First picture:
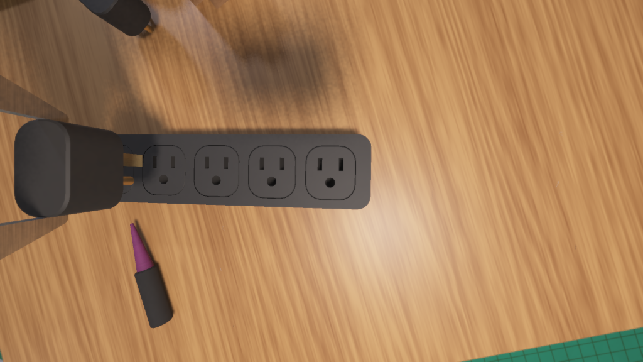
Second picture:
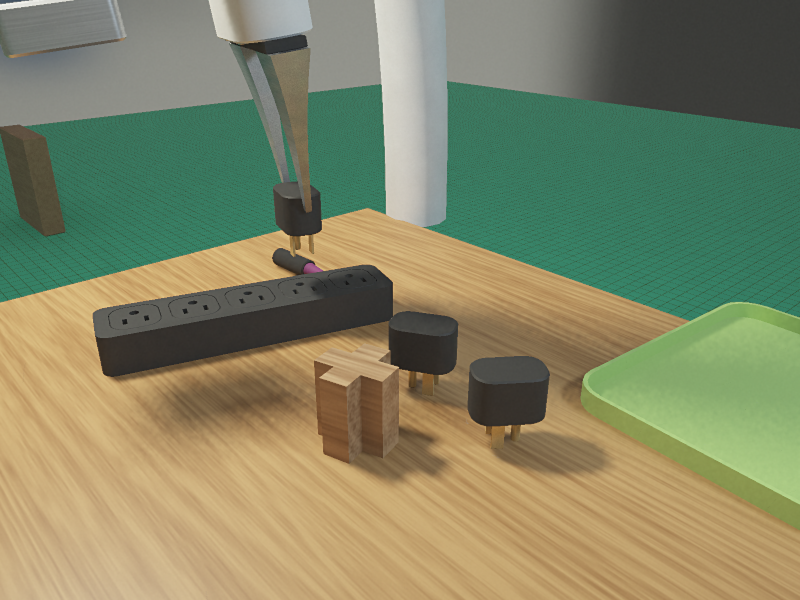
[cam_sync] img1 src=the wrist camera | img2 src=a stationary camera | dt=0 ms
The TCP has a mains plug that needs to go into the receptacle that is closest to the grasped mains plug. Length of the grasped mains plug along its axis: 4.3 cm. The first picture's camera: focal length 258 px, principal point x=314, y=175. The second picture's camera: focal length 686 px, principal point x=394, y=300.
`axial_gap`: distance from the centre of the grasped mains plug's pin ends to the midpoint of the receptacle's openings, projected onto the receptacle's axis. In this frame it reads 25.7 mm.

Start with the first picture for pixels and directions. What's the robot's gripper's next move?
It's lined up and straight, so slide it straight in.
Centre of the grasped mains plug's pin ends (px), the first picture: x=130, y=169
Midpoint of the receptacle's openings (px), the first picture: x=163, y=170
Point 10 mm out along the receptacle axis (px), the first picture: x=152, y=169
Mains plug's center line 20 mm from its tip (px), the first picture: x=96, y=169
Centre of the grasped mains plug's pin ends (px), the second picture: x=300, y=251
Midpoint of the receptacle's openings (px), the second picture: x=302, y=287
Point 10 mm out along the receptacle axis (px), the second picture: x=301, y=273
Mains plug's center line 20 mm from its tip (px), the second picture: x=298, y=222
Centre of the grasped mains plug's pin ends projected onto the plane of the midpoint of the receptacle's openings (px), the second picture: x=302, y=287
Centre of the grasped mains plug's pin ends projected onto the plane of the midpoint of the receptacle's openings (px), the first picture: x=163, y=170
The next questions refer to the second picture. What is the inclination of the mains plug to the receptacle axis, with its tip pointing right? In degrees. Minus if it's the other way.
0
